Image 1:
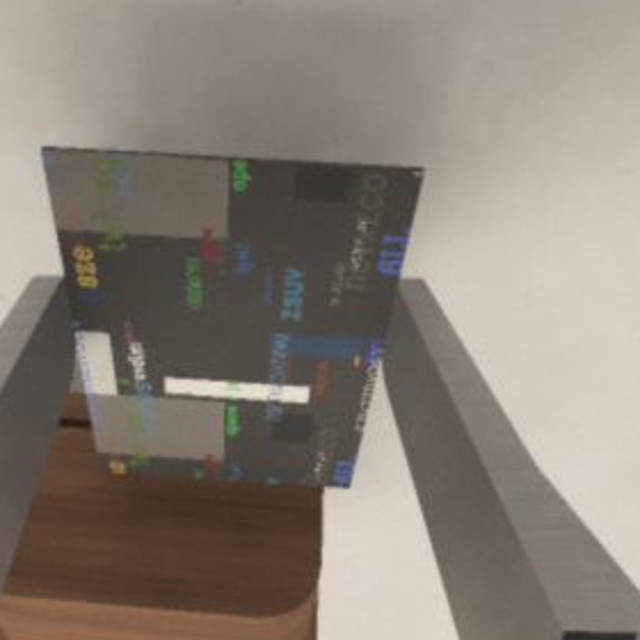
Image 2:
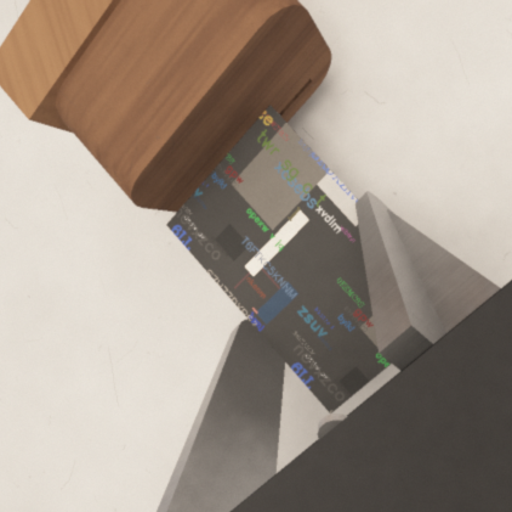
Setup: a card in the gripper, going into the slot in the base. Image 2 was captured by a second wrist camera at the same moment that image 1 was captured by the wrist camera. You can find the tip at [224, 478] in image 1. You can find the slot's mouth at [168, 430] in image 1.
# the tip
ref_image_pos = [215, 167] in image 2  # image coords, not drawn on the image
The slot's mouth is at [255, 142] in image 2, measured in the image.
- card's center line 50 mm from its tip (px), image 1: [227, 327]
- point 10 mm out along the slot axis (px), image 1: [166, 405]
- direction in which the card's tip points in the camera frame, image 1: [-0.01, 0.65, 0.76]
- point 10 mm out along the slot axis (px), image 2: [274, 162]
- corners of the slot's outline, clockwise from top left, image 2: [310, 78], [312, 81], [207, 199], [203, 199]
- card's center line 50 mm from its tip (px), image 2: [315, 279]
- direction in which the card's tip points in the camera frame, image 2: [-0.66, -0.74, 0.09]
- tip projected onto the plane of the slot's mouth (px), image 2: [214, 166]
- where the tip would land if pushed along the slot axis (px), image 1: [224, 480]
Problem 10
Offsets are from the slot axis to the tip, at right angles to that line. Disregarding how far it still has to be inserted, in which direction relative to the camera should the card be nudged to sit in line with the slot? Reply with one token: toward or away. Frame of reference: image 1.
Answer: away
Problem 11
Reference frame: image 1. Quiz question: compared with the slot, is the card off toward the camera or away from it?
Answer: Toward it
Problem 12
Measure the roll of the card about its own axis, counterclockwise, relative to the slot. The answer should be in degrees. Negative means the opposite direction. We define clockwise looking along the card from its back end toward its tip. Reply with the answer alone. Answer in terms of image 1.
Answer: 1
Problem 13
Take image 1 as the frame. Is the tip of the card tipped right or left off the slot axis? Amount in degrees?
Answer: 0°
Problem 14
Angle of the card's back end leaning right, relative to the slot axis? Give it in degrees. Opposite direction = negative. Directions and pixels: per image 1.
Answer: 0
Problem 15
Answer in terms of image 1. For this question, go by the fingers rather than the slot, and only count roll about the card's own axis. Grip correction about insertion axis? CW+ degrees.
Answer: -4°
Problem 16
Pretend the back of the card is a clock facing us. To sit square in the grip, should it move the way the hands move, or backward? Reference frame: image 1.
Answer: It should move backward, 4°.
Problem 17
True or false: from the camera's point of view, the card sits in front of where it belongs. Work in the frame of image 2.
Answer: True
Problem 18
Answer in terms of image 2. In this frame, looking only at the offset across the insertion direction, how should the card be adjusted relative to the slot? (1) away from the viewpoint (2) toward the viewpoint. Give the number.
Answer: 1
